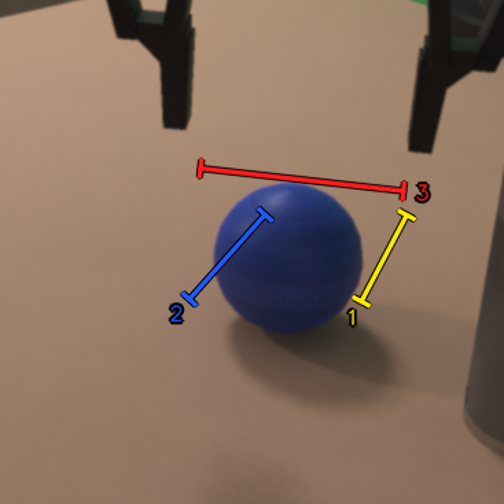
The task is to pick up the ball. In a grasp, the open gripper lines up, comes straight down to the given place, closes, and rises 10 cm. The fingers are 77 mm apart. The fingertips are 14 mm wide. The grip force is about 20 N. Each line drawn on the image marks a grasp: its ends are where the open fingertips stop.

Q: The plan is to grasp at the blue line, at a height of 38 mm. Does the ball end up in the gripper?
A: No
